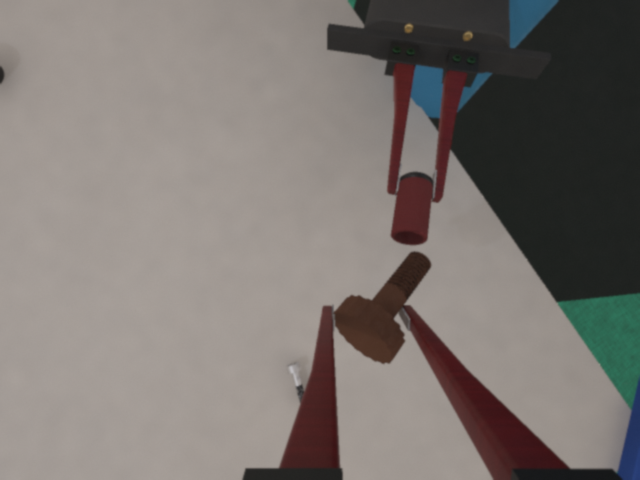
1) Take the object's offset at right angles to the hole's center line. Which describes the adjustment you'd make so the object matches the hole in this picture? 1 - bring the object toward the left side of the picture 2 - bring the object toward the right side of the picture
1
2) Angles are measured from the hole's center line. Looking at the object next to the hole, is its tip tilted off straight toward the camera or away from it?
Its tip is tilted off away from the camera.
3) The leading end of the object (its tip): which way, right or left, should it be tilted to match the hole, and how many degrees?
Left, 23.8°
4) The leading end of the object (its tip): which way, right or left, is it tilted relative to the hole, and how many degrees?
Right, 23.8°
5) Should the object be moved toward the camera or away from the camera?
toward the camera
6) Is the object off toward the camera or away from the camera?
away from the camera
